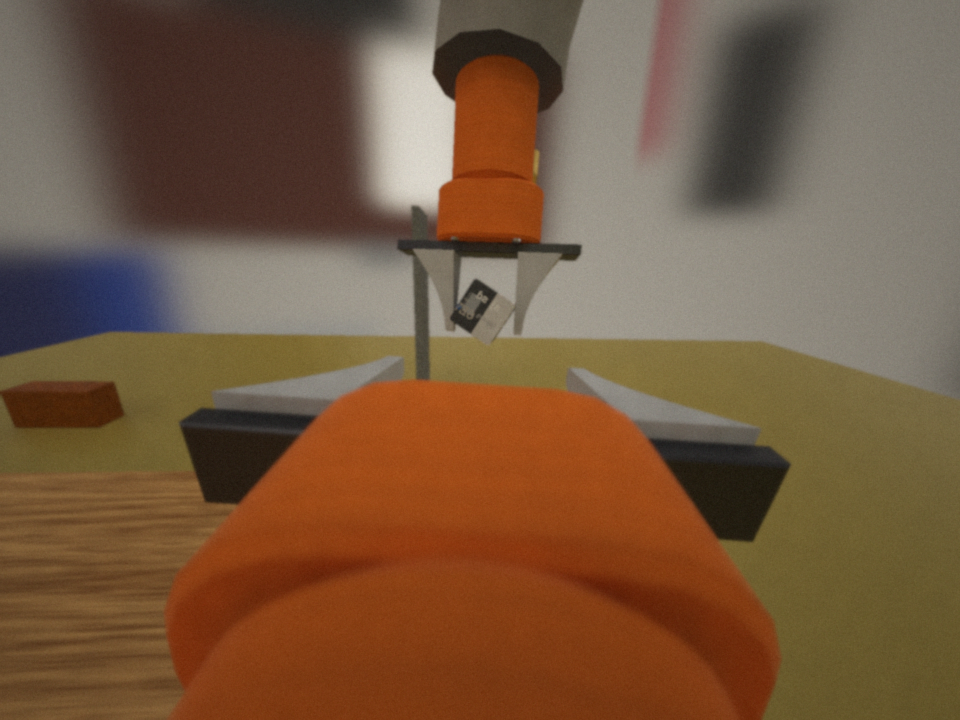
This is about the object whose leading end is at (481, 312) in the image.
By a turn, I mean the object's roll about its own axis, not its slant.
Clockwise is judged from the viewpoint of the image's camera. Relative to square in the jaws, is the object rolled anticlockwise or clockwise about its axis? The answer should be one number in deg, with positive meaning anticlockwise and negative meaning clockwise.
-31
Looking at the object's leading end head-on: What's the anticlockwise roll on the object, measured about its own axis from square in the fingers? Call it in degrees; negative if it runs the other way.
-31
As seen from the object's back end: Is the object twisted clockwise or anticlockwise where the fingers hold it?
anticlockwise
